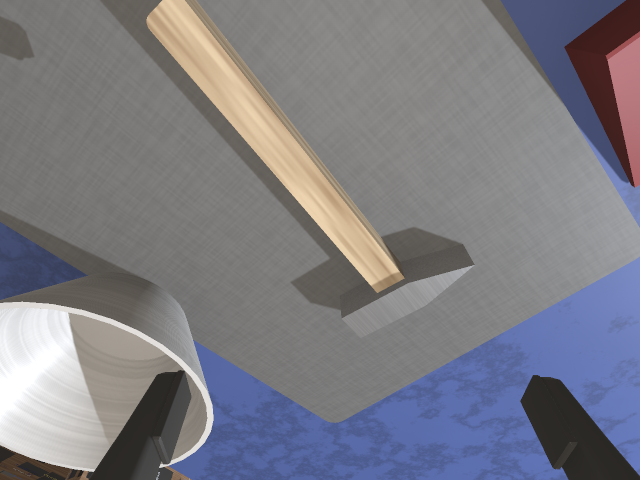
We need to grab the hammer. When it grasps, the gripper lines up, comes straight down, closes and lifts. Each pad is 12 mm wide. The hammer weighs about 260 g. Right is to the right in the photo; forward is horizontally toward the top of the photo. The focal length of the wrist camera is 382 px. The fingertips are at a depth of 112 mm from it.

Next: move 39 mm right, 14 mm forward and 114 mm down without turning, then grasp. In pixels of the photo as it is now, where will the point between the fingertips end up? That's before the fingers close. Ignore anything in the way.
(415, 182)

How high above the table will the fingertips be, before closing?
7 mm

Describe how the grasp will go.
A finger hits the hammer on the way in.

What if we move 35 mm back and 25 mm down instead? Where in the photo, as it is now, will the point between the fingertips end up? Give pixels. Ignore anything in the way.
(347, 386)

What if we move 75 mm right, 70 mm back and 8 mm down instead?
(530, 476)

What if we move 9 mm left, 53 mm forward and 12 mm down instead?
(329, 207)

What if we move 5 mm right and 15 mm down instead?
(370, 344)

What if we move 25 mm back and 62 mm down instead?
(344, 306)

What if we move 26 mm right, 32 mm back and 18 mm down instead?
(418, 398)

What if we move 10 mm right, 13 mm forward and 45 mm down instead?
(376, 259)
